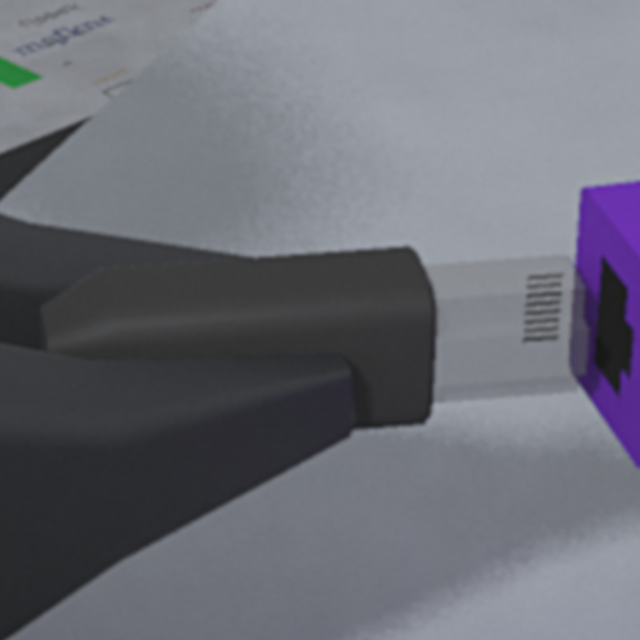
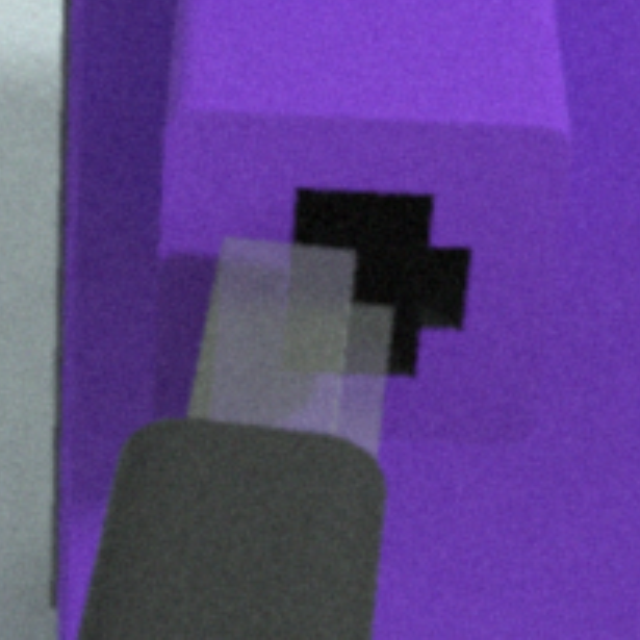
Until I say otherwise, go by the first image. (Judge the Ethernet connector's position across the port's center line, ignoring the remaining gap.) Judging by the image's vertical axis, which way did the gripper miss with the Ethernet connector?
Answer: Up
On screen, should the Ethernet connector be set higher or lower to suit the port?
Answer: lower
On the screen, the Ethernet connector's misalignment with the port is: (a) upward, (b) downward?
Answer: (a) upward
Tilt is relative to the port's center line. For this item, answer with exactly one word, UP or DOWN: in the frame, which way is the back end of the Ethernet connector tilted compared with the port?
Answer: UP
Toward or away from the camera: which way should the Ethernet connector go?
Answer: Toward the camera
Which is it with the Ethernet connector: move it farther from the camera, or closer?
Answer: Move it closer to the camera, 4 mm.
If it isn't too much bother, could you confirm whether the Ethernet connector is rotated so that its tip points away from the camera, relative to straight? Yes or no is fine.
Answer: No
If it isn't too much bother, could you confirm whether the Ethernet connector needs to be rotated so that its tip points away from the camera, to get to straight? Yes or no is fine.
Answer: Yes
